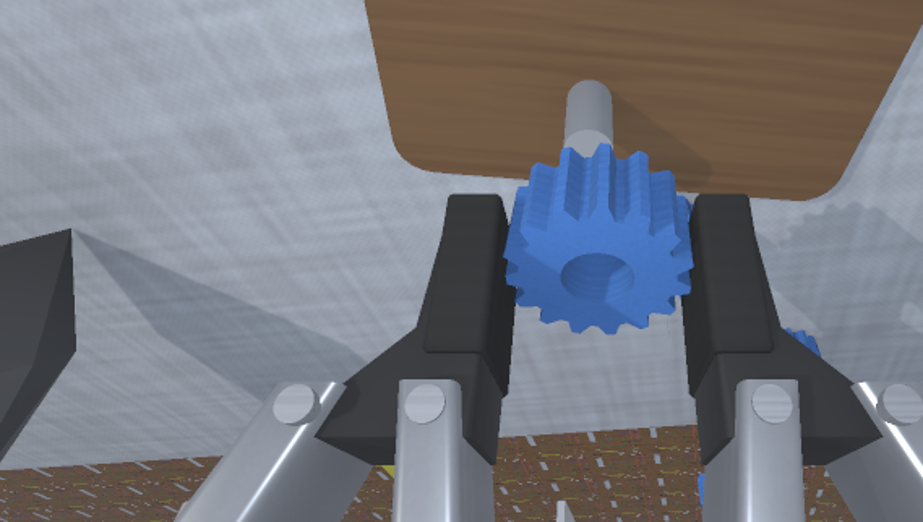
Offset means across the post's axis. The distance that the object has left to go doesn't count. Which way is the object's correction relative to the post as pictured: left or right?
Left
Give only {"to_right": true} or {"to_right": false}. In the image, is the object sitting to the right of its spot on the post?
{"to_right": true}
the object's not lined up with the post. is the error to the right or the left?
to the right
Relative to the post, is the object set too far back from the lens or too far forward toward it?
Too far forward toward the lens, 6.8 mm.
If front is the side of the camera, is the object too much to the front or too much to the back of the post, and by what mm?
Too much to the front, 6.8 mm.
